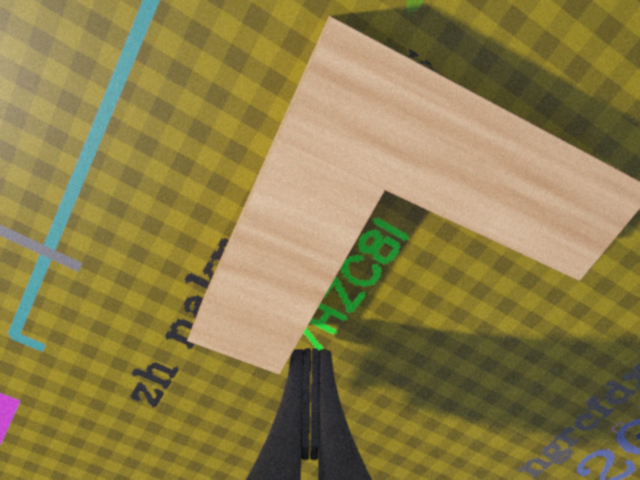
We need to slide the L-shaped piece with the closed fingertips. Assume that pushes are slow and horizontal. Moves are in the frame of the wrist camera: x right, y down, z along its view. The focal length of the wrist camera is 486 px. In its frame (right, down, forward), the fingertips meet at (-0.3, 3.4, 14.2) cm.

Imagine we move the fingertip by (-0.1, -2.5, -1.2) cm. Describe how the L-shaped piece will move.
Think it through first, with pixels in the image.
The push goes from (311, 355) to (305, 273).
In the image, it goes mostly up.
The center of mass is at (379, 195).
The push's line passes left of the center of mass.
Pushing up, left of the center of mass, turns it clockwise.
Answer: It slides, and turns clockwise by about 10° (seen from above).

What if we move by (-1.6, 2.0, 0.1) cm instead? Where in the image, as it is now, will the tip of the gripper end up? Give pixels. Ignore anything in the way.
(258, 422)
